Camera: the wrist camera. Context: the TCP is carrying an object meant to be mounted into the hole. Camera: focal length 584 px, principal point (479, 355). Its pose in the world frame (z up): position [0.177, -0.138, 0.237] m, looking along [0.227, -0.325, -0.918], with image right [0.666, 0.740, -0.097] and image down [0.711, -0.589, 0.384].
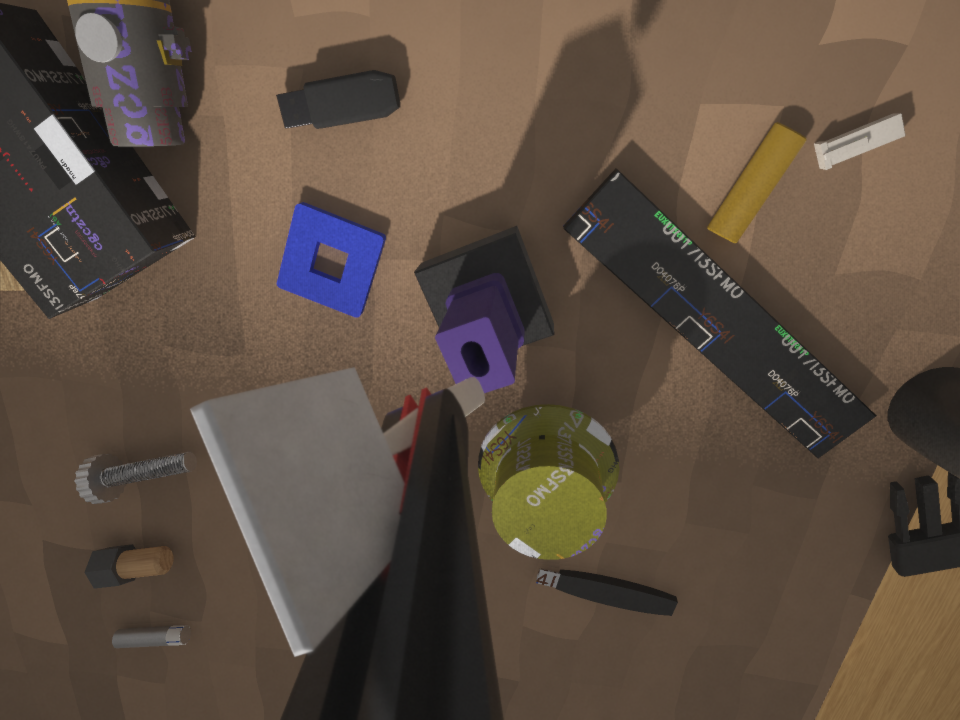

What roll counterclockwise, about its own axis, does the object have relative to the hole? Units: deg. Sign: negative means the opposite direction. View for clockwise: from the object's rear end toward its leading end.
5
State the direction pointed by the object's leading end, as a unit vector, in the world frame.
[0.31, -0.12, -0.94]
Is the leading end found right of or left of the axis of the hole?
right
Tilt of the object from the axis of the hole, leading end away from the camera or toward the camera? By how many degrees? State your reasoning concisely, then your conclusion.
Leading end at (479, 388)
50 mm back along its center line: (432, 417)
If it were straight, that would be at (458, 483)
The difference has a component of 50.9 px toward the camera
At about 3.71 px/mm, that's 50.9 / 3.71 = 13.7 mm
Its rear end leans asin(13.7 / 50) = 16° that way, so its leading end points away from the camera
Answer: 16° away
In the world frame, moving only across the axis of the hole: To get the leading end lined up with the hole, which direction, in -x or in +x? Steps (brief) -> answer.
Move right ≈ -3.4 mm, along [0.81, 0.58, 0.00]
Move away from the camera ≈ -4.5 mm, along [0.58, -0.81, 0.00]
x: -3.4 × 0.81 + -4.5 × 0.58 = -5.4 mm
Answer: -x
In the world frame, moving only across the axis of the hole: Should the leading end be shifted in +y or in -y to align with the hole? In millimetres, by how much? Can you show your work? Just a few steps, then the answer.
Move right ≈ -3.4 mm, along [0.81, 0.58, 0.00]
Move away from the camera ≈ -4.5 mm, along [0.58, -0.81, 0.00]
y: -3.4 × 0.58 + -4.5 × -0.81 = 1.7 mm
Answer: 1.7 mm +y
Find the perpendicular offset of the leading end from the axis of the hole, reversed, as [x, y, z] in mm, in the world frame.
[-5.4, 1.7, 0.0]
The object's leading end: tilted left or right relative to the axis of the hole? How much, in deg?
11° right
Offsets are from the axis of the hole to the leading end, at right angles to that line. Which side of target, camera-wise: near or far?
Far.
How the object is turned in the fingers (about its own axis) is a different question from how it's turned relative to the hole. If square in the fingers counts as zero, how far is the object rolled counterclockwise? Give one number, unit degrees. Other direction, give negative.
0
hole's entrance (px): (475, 359)
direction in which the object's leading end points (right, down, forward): [0.21, -0.07, 0.97]
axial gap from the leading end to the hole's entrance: 10.9 mm
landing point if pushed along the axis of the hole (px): (482, 374)
